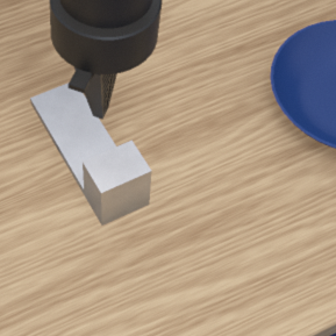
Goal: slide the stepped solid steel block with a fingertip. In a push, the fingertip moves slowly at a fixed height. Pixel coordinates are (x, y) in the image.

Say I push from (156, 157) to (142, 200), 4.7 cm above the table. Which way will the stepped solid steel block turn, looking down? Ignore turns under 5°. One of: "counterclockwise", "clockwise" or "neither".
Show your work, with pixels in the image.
In the image, it goes mostly down.
The center of mass is at (102, 165). Projected to the push's height, it's at (102, 149).
The push's line passes right of the center of mass.
Pushing down, right of the center of mass, turns it clockwise.
Answer: clockwise
